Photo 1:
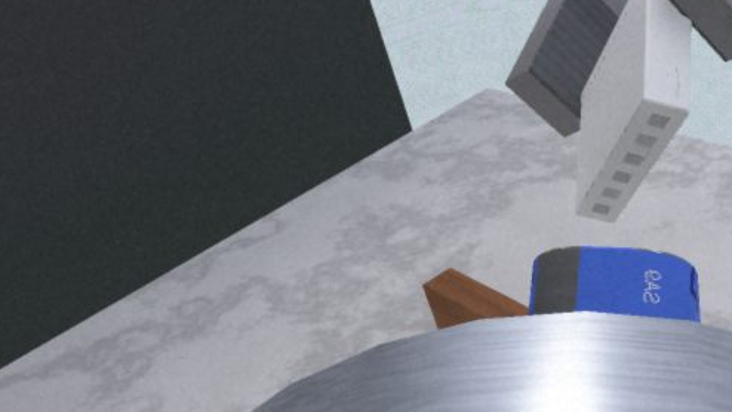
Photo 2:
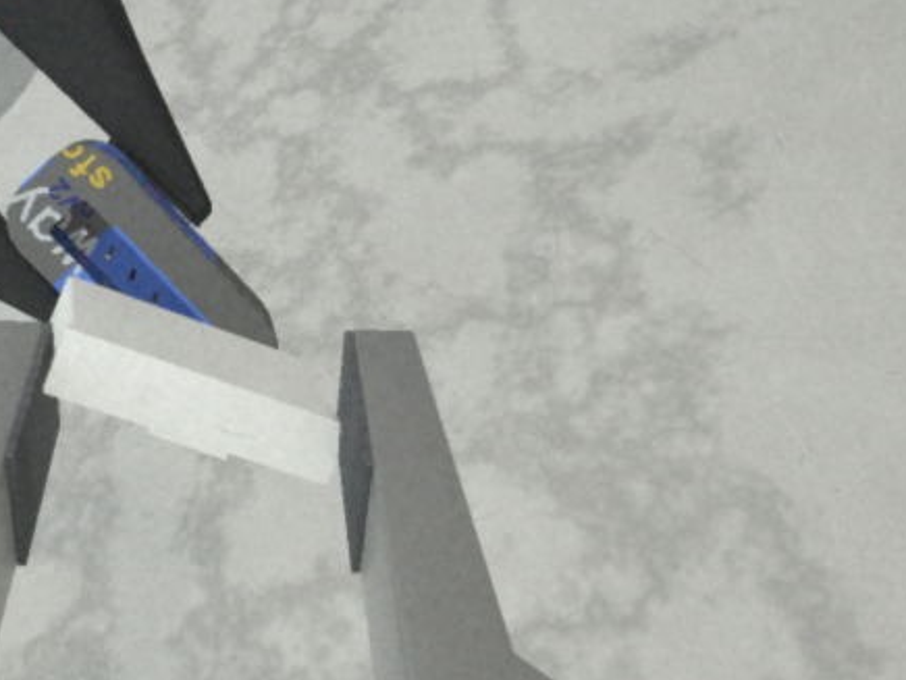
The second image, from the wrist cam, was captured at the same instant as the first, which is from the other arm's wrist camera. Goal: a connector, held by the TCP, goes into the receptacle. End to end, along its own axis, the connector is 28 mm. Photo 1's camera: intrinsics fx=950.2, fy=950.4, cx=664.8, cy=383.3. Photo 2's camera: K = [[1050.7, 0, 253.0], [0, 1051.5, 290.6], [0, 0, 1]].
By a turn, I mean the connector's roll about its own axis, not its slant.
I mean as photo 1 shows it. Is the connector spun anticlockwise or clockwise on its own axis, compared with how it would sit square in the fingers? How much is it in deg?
22° anticlockwise
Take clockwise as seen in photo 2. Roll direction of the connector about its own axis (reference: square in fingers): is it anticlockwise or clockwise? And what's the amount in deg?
22° clockwise
